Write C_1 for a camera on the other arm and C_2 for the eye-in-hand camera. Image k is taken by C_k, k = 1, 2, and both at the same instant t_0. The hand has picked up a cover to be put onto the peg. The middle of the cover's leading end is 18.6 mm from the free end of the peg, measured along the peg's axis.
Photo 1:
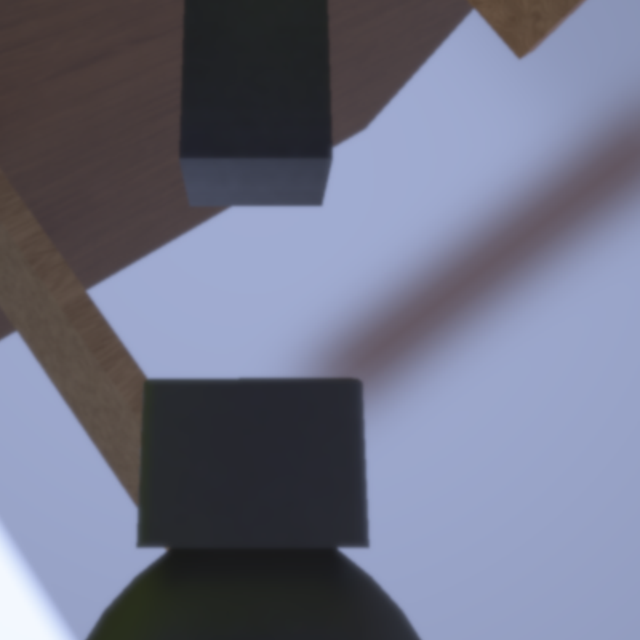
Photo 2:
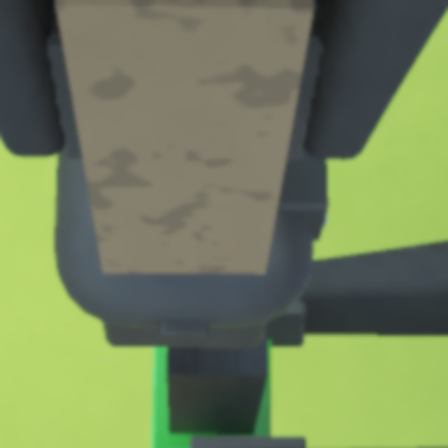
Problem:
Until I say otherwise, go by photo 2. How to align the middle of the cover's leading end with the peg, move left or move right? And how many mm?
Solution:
Right, 4.5 mm

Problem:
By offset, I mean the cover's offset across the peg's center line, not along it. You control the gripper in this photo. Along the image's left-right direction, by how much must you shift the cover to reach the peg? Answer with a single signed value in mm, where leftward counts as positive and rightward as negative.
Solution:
-4.5 mm

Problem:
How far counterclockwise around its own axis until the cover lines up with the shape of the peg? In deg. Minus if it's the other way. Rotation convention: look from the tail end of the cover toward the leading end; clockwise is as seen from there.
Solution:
-1

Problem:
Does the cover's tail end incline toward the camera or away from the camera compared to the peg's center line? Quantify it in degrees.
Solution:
0 degrees

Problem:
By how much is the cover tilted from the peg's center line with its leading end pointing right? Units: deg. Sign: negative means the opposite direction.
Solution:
0

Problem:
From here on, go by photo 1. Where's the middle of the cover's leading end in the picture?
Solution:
(254, 390)

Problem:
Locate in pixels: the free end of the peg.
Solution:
(255, 184)

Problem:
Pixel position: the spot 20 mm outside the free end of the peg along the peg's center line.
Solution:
(255, 400)

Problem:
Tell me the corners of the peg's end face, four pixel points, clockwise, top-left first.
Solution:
(179, 158), (332, 158), (322, 206), (189, 206)

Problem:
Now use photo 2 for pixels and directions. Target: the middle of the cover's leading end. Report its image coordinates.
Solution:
(184, 274)

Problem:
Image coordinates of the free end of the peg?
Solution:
(217, 326)

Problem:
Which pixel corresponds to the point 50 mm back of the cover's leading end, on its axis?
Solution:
(185, 43)

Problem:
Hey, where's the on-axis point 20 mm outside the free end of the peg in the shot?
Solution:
(222, 272)

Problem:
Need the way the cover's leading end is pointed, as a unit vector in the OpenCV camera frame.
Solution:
[-0.03, 0.27, 0.96]

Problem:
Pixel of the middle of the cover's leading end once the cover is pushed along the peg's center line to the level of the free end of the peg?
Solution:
(184, 325)

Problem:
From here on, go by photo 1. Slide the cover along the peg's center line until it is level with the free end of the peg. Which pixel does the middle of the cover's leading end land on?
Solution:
(254, 199)

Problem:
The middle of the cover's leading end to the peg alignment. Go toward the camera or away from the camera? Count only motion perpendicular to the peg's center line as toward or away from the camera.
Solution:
Toward
